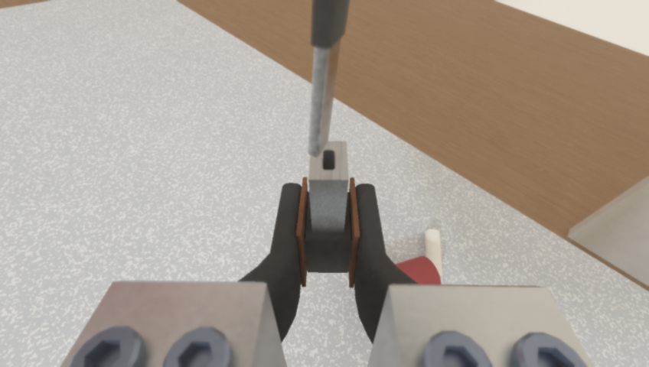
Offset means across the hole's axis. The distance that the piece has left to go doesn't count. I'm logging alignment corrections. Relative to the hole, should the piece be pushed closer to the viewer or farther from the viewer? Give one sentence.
It should be pushed farther from the viewer.

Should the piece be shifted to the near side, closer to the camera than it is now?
No

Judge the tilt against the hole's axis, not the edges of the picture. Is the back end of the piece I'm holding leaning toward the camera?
No.

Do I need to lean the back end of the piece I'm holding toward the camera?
Yes.

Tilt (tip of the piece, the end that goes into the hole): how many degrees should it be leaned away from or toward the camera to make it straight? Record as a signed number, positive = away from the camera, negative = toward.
3°

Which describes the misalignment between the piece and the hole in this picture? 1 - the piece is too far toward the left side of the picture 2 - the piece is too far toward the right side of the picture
1

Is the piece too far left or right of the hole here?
left

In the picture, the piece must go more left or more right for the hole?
More right

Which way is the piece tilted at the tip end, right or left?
Left

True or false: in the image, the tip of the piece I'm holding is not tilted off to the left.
False

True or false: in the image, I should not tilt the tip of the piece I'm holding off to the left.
True

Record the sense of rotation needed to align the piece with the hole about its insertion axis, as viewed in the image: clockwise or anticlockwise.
anticlockwise

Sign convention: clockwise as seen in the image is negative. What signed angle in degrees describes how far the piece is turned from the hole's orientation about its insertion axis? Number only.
-21

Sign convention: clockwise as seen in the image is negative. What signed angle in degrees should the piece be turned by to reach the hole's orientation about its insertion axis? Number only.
21
